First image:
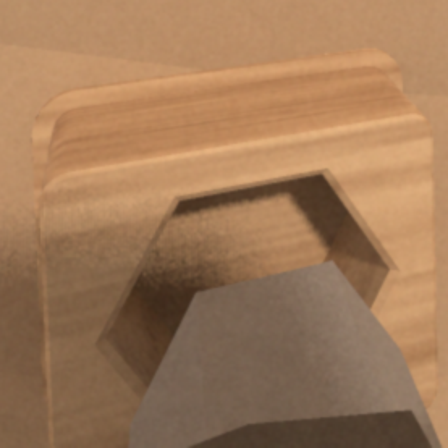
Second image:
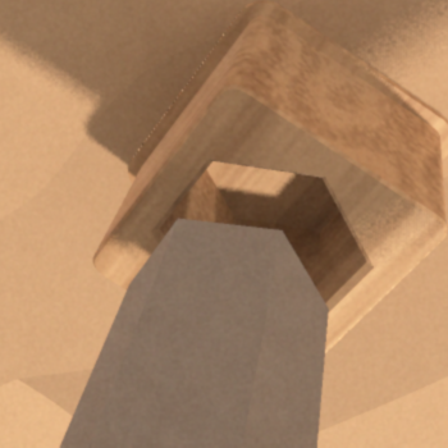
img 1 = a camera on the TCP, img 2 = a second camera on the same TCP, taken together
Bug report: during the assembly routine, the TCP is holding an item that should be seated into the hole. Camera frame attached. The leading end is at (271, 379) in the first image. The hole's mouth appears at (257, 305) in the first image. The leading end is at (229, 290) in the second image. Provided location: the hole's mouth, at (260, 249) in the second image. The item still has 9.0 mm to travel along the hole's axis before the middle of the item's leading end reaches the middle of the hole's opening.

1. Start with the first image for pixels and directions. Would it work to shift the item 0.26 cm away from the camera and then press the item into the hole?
No. That move goes the wrong way. Tilt the item's tail end 2° right, pivoting on its leading end. Shift the item 0.26 cm toward the camera. Then guide it straight in.
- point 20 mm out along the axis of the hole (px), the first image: (289, 423)
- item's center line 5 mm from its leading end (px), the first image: (277, 410)
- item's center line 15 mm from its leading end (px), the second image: (201, 399)
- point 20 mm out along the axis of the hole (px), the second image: (227, 380)
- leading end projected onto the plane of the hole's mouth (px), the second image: (244, 238)
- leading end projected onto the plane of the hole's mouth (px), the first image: (258, 329)
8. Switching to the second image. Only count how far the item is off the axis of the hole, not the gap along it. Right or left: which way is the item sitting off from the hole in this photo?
left
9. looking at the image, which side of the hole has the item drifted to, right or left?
left
